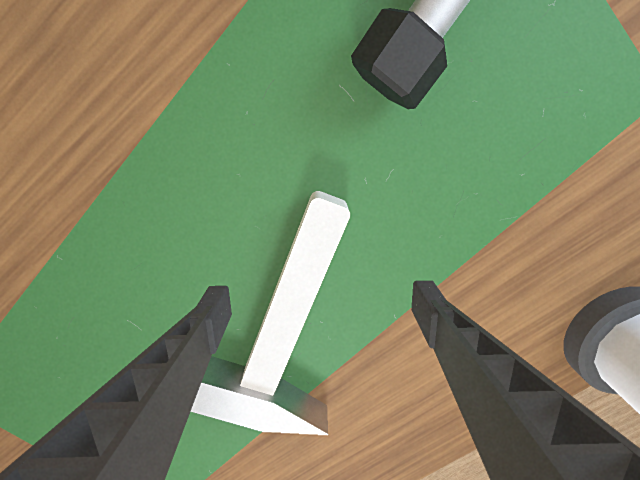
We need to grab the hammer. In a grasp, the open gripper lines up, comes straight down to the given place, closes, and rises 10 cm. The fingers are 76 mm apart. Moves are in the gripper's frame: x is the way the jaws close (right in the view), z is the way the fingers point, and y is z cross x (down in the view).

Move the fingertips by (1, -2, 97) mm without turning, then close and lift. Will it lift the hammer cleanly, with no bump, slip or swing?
No

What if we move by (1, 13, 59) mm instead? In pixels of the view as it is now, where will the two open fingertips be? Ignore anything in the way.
(257, 269) and (385, 266)

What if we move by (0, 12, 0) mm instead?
(233, 325) and (410, 321)

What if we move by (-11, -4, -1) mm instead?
(201, 294) and (385, 289)

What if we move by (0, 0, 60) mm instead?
(254, 249) and (385, 246)

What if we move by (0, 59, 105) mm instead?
(271, 299) and (371, 297)

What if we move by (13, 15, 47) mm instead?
(276, 281) and (411, 278)

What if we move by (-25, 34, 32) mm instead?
(204, 327) and (346, 323)
